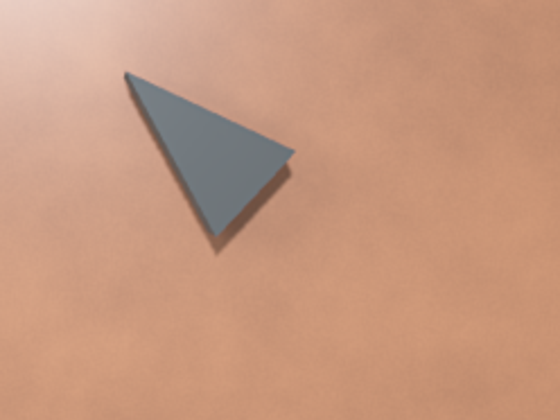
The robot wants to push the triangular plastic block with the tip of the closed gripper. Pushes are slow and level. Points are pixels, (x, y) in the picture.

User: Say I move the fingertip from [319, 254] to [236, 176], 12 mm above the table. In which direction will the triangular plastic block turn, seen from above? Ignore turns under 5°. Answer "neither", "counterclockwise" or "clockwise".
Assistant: neither
